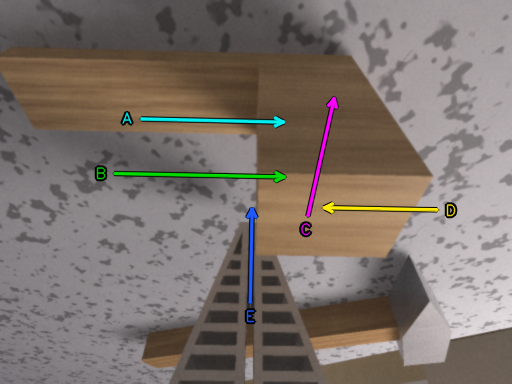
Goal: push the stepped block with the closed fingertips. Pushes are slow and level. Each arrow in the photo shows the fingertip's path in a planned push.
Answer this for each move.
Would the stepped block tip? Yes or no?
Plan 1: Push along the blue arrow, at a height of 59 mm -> Yes
